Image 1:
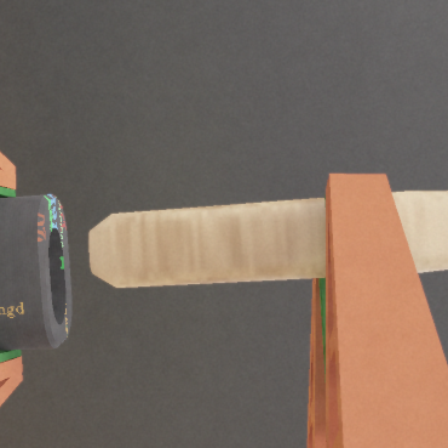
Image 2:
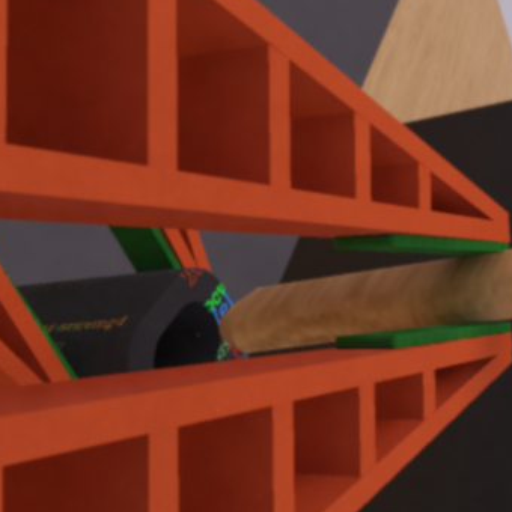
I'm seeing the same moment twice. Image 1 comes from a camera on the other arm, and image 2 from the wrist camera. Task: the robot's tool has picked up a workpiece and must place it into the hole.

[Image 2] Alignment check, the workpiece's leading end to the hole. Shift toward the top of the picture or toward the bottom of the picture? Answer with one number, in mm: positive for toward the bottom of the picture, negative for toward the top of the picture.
4
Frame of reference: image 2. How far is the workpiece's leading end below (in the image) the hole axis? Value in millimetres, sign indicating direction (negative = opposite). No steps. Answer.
-4
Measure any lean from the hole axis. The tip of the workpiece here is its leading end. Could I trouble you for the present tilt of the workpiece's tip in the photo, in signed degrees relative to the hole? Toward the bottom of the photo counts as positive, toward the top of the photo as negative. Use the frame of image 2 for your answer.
+3°
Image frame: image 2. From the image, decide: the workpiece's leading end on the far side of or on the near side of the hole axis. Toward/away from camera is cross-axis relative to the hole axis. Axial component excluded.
far side
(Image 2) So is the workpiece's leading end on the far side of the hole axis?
yes
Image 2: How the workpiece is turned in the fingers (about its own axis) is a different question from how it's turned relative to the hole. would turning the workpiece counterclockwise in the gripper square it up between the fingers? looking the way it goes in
no
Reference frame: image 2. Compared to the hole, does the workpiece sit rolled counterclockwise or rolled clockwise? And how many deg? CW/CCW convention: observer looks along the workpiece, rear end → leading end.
clockwise, 8°
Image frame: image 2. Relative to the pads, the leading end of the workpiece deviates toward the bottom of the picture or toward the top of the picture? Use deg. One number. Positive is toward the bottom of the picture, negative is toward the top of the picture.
6
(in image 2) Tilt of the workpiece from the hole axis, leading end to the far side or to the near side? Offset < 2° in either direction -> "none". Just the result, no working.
none
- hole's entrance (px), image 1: (57, 275)
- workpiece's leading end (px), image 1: (92, 252)
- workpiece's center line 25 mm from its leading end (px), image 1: (239, 242)
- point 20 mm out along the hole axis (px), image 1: (170, 270)
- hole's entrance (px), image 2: (188, 349)
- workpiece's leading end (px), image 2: (233, 322)
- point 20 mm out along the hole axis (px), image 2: (299, 341)
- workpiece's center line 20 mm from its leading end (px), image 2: (343, 306)
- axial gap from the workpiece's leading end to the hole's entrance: 7 mm
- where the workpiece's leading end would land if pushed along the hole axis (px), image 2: (196, 325)
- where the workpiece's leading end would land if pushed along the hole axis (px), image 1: (54, 254)
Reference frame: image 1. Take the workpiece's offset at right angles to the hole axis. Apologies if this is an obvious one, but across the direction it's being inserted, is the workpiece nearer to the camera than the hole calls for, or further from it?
nearer
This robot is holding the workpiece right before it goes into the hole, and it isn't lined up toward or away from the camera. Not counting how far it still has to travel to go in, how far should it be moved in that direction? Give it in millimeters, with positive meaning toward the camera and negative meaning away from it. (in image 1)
-2 mm
